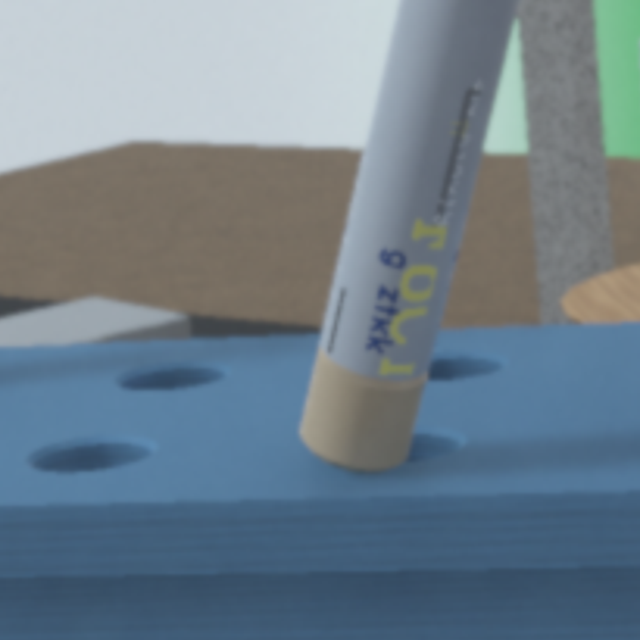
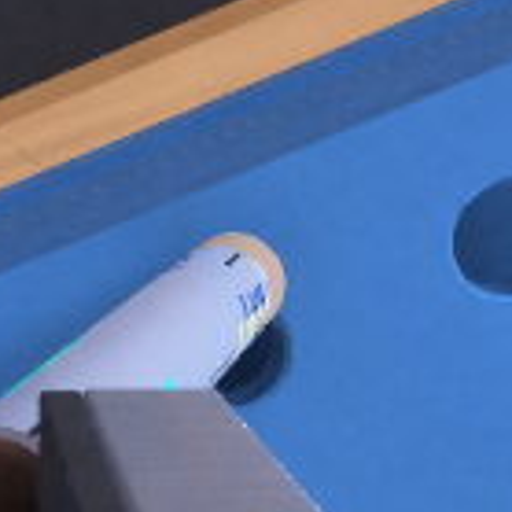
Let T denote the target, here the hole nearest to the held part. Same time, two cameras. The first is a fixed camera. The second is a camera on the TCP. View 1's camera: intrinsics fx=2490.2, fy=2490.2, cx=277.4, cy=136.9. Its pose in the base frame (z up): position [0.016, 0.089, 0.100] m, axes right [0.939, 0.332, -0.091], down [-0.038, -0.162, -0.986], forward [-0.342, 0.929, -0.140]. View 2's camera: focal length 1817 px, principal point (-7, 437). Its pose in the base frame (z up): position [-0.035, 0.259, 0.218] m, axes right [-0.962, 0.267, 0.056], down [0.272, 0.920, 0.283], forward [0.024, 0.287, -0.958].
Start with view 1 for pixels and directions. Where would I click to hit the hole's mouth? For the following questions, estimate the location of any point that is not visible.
(398, 444)
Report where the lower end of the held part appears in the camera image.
(352, 450)
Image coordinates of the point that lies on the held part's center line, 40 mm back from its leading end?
(445, 57)
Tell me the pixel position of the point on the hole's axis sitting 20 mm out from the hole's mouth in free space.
(381, 242)
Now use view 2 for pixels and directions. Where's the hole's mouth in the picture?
(230, 354)
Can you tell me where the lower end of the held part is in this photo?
(235, 281)
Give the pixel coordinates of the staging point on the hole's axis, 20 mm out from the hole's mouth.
(269, 405)
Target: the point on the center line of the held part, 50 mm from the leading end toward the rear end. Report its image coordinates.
(116, 393)
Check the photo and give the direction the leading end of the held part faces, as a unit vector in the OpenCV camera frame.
[0.31, -0.25, 0.92]
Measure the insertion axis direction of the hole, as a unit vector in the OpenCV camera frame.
[-0.06, -0.28, 0.96]
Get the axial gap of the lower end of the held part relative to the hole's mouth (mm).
2 mm
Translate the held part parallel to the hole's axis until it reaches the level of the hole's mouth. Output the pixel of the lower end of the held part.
(232, 278)
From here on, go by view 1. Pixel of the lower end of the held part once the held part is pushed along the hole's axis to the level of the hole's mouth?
(353, 467)
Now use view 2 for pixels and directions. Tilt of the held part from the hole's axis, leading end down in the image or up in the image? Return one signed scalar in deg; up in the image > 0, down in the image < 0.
-1.1
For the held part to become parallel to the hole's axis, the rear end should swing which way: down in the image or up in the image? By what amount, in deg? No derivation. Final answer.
Down, 1.1°
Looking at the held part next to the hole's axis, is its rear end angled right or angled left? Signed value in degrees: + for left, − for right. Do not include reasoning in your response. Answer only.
21.0
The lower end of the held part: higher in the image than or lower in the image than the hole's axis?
Higher
